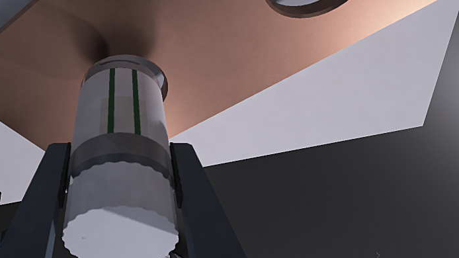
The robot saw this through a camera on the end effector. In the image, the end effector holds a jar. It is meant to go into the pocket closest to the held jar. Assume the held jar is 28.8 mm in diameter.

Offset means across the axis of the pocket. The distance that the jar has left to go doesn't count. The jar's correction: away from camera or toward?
Away from the camera.
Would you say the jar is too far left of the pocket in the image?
Yes
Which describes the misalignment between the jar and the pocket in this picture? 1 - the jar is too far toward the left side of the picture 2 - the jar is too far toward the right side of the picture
1
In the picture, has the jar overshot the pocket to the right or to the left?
It has overshot to the left.
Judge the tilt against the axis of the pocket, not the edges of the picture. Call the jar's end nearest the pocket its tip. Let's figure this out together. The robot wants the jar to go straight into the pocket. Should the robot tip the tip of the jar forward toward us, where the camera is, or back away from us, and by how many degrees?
Forward toward us, 3 degrees.
